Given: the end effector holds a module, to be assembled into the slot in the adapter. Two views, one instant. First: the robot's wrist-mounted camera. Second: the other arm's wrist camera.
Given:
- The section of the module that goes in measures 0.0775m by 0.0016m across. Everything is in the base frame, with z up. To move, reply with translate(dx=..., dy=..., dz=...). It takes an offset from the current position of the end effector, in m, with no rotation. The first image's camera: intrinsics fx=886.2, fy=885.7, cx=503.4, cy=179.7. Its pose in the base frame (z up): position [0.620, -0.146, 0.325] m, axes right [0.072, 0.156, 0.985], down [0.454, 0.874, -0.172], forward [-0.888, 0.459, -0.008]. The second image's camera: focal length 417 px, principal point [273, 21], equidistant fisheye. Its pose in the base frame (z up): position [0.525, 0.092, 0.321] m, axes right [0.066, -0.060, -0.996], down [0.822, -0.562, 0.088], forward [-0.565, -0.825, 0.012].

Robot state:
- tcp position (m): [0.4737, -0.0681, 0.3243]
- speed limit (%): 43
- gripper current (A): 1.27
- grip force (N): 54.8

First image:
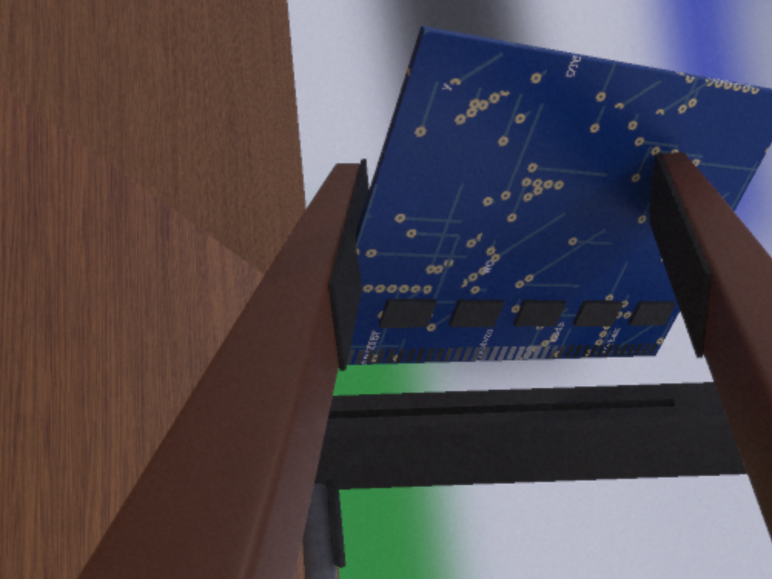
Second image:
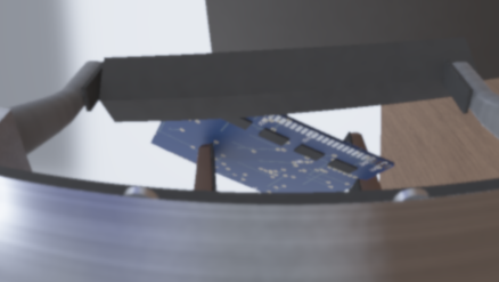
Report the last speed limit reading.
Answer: 43%
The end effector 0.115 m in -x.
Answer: translate(dx=-0.1150, dy=0.0000, dz=0.0000)
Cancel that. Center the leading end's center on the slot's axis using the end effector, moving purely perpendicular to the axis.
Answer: translate(dx=-0.0021, dy=-0.0004, dz=-0.0030)
